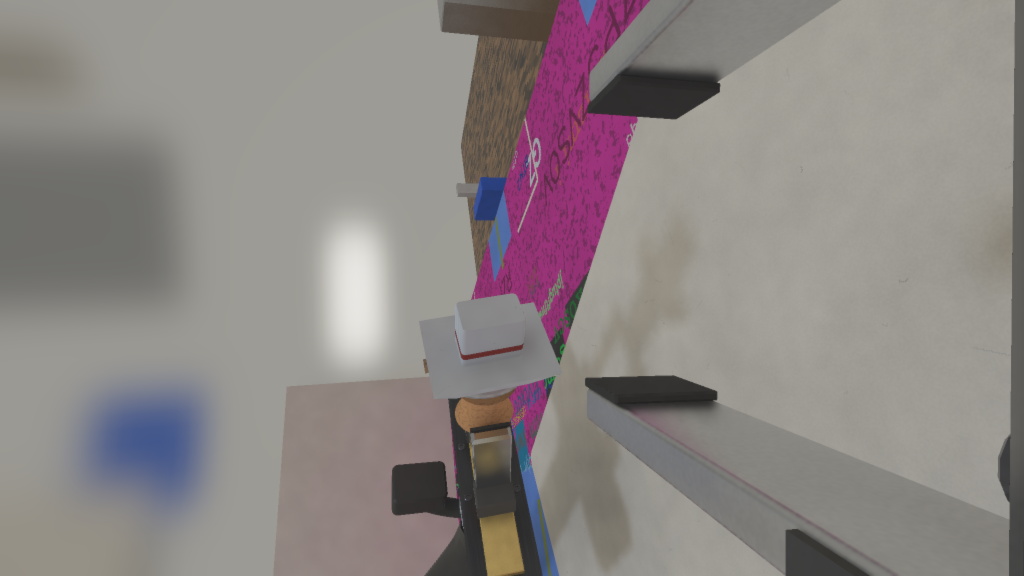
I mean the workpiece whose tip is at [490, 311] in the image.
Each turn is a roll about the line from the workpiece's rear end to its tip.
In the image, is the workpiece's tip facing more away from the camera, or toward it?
toward

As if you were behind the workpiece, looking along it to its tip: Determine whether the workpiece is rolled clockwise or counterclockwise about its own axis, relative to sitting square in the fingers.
clockwise

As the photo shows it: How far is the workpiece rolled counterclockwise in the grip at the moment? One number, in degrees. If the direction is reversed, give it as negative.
+4.7
